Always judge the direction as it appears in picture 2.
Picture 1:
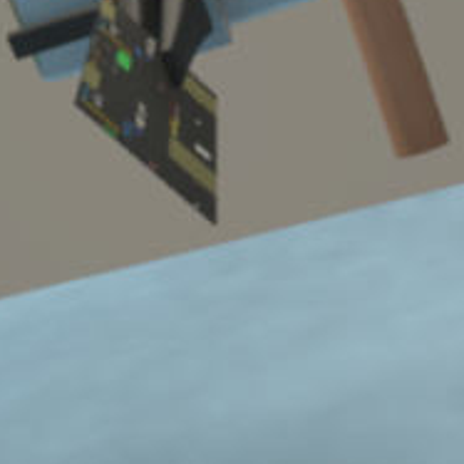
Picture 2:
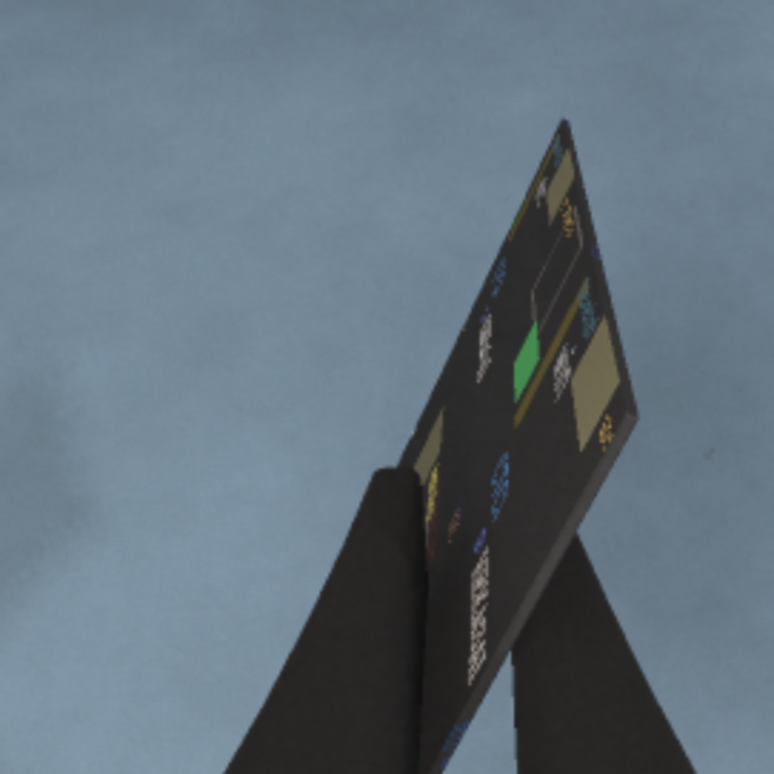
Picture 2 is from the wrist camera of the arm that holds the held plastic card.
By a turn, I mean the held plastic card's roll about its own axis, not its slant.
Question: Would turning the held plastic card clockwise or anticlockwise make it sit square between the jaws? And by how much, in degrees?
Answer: Anticlockwise, 26°
